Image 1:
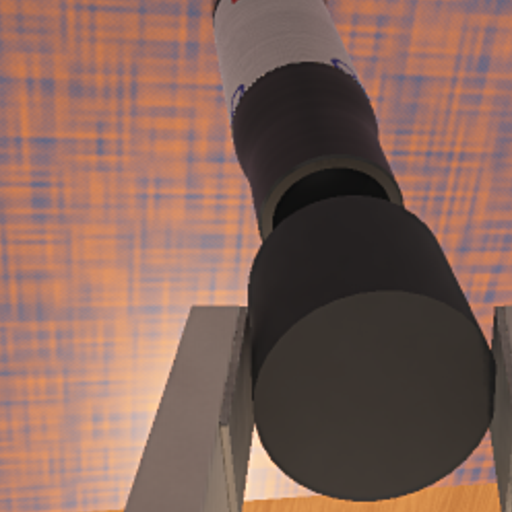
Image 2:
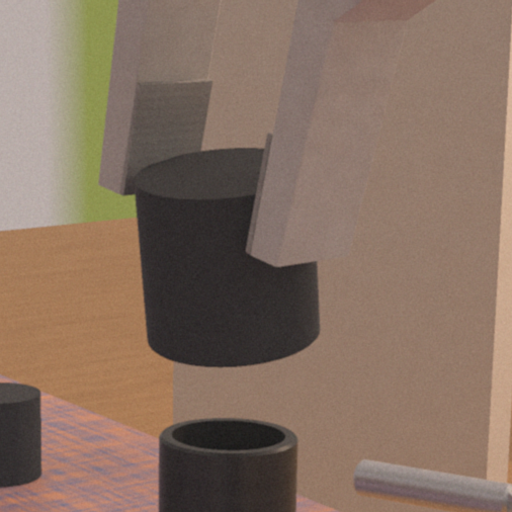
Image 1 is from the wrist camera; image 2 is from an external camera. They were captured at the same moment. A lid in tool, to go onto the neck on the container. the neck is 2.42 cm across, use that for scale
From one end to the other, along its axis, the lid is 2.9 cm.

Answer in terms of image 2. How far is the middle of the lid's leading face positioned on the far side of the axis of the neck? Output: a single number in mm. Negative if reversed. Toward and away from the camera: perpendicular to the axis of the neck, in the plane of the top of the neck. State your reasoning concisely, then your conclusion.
Image 2: leading end at x=233, y=334, neck at x=228, y=434
Image 1: leading end at x=348, y=287, neck at x=332, y=220
Let g be the gap along the axis, d the offset away from image 2's camera, and s the offset to the right in image 2
s ≈ 0.5 mm
In image 2 it looks 17.2 mm out along the axis: 0.96 g + 0.27 d = 17.2
In image 1 it looks 10.1 mm out along the axis: 0.57 g + 0.7 d + 0.43 s = 10.1
Solving: g = 18.1 mm, d = -0.6 mm
Final answer: -0.6

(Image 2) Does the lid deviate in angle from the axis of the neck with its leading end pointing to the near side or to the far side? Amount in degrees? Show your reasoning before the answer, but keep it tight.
Leading end at x=233, y=334
20 mm back along its center line: x=226, y=224
If it were straight, that would be at x=235, y=219
The difference has a component of 2.8 px to the near side
At about 0.87 px/mm, that's 2.8 / 0.87 = 3.2 mm
Its tail end leans asin(3.2 / 20) = 9° that way, so its leading end points to the far side
Final answer: Far side, 9 deg

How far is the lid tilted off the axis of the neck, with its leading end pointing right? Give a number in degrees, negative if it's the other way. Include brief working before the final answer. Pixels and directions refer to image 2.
Leading end at x=233, y=334
20 mm back along its center line: x=226, y=224
If it were straight, that would be at x=235, y=219
The difference has a component of 9.0 px left
At about 5.99 px/mm, that's 9.0 / 5.99 = 1.5 mm
Its tail end leans asin(1.5 / 20) = 4° that way, so its leading end points right
Final answer: 4
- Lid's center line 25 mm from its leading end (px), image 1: x=373, y=382
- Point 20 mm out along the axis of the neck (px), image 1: x=356, y=294
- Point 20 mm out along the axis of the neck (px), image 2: x=230, y=322
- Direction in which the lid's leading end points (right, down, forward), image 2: [0.11, 0.92, 0.38]
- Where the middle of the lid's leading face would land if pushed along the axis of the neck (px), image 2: x=231, y=435
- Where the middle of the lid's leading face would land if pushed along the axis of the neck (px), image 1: x=328, y=220
